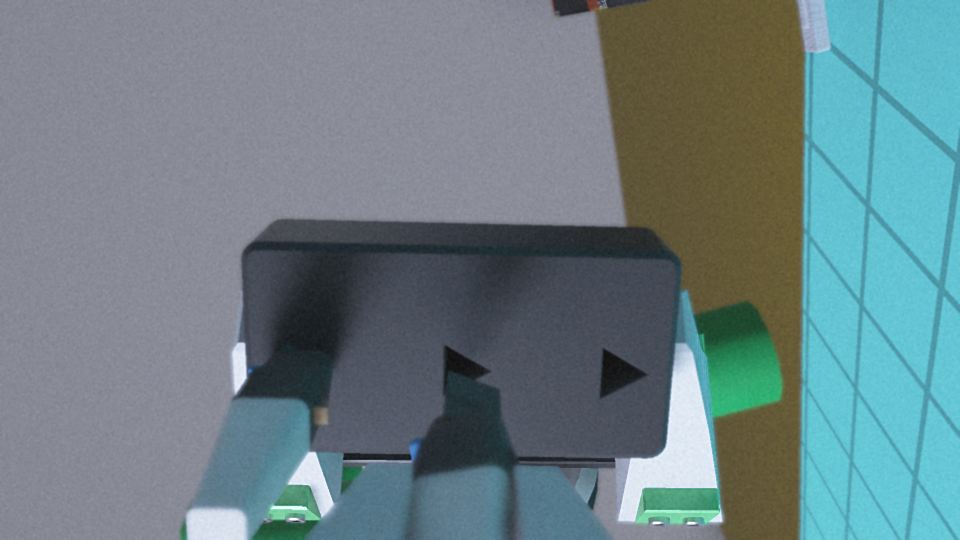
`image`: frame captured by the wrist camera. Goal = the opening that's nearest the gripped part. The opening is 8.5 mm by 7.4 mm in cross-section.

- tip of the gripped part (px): (468, 393)
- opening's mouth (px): (459, 370)
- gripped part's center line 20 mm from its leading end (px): (466, 443)
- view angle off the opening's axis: 21°
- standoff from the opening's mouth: 9.3 mm
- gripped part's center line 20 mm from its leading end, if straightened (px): (468, 456)
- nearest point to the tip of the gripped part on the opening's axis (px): (458, 393)
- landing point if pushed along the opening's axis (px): (469, 370)
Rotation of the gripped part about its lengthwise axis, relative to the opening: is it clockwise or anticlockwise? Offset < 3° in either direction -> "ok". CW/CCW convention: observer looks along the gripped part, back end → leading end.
anticlockwise
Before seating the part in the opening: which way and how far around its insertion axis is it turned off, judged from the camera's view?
counterclockwise 11°
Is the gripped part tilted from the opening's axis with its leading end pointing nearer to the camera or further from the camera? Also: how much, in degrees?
5° further
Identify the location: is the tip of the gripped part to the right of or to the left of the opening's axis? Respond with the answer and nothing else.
right
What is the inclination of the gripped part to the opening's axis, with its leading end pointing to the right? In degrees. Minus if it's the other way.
+1
